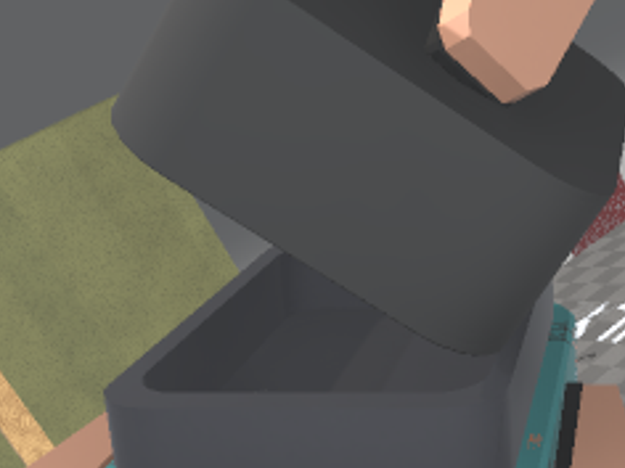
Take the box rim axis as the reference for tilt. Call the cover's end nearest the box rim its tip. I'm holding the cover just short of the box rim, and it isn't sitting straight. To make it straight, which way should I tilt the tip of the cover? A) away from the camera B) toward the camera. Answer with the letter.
B
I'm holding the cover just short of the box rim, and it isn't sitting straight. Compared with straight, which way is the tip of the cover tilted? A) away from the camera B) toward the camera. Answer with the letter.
A
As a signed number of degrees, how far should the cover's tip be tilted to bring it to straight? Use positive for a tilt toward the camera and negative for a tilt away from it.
+13.2°
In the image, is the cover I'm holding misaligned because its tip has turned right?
No
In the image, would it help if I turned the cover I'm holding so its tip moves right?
Yes
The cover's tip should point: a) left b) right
b
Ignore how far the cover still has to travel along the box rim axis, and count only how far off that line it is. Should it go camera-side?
Yes.
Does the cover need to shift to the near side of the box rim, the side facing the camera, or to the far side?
near
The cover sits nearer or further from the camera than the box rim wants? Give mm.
Further, 8.7 mm.
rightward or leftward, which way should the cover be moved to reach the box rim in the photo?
leftward
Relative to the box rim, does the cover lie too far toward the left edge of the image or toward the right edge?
It lies too far toward the right edge.
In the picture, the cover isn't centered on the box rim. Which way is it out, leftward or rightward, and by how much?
Rightward, 1.8 mm
